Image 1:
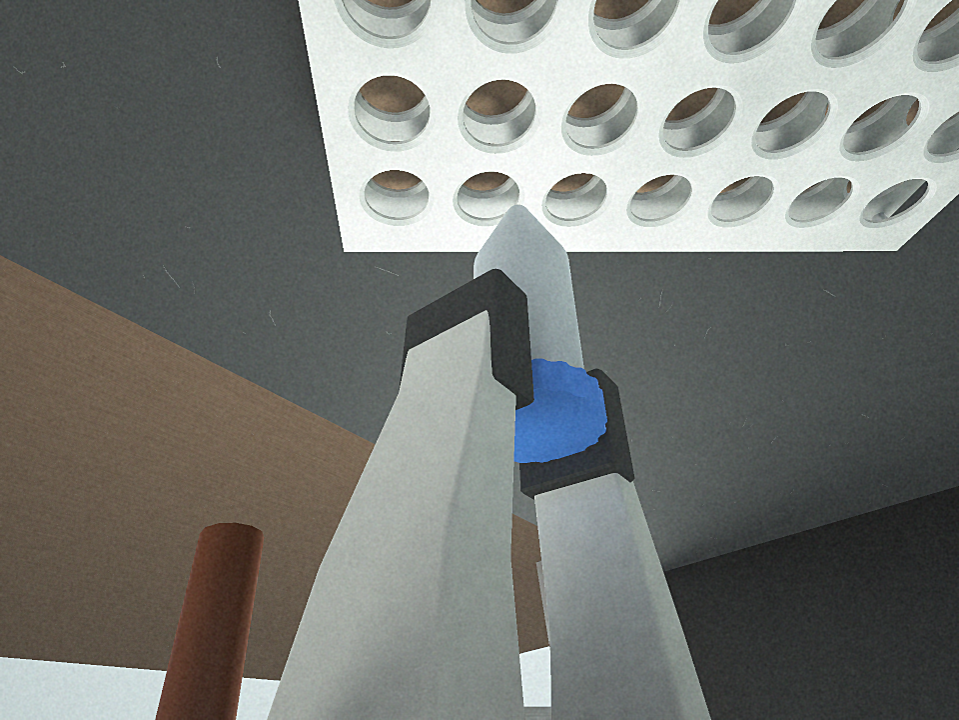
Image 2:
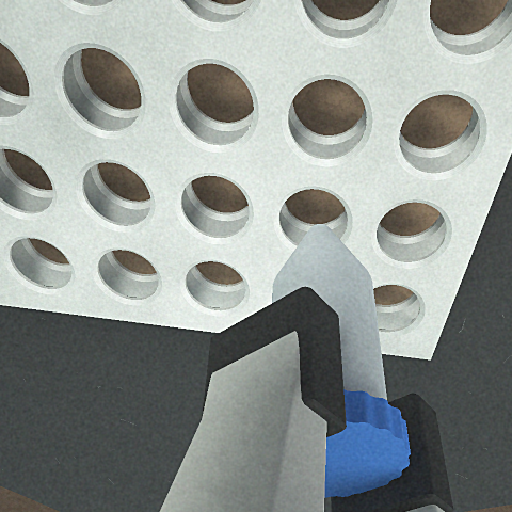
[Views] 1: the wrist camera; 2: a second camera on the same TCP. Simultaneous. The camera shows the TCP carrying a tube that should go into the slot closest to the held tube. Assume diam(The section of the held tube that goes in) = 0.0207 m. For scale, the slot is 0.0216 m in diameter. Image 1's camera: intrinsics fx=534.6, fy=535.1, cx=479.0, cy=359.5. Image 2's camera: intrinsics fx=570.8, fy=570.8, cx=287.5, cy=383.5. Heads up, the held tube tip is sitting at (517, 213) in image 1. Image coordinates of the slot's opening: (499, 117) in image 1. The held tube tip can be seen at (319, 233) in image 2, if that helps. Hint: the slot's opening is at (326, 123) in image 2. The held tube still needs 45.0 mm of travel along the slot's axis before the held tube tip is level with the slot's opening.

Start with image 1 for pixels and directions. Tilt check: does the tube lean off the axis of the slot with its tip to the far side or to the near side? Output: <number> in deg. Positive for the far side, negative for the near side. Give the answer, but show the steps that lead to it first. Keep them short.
Tip at (517, 213)
50 mm back along its center line: (528, 387)
If it were straight, that would be at (549, 400)
The difference has a component of 14.0 px to the near side
At about 2.38 px/mm, that's 14.0 / 2.38 = 5.9 mm
Its back end leans asin(5.9 / 50) = 7° that way, so its tip points to the far side
So: 7

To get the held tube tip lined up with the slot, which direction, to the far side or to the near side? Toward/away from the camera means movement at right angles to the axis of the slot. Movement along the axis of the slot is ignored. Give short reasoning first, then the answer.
Image 1: tip at (517, 213), slot at (499, 117)
Image 2: tip at (319, 233), slot at (326, 123)
Let g be the gap along the axis, d the offset away from image 1's camera, and s the offset to the right in image 1
s ≈ 0.4 mm
In image 1 it looks 21.3 mm out along the axis: 0.58 g + 0.82 d = 21.3
In image 2 it looks 22.6 mm out along the axis: 0.38 g - 0.9 d + 0.21 s = 22.6
Solving: g = 45.1 mm, d = -6.0 mm
So: far side

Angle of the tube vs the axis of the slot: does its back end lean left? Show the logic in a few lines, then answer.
Tip at (517, 213)
50 mm back along its center line: (528, 387)
If it were straight, that would be at (549, 400)
The difference has a component of 17.7 px left
At about 5.37 px/mm, that's 17.7 / 5.37 = 3.3 mm
Its back end leans asin(3.3 / 50) = 4° that way, so its tip points right
So: yes
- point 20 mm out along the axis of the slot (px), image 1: (507, 163)
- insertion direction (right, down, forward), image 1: [-0.08, -0.86, 0.51]
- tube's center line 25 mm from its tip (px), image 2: (323, 313)
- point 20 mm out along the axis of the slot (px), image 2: (323, 157)
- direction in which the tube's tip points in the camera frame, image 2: [0.00, -0.80, 0.60]
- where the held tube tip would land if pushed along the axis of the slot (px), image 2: (327, 144)
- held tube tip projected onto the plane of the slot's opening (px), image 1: (498, 99)

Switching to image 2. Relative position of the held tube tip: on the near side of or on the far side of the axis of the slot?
far side

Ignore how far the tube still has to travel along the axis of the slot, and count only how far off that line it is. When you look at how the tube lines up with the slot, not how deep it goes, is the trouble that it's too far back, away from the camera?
Yes

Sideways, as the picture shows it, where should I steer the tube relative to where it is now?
Further left

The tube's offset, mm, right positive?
0.9 mm
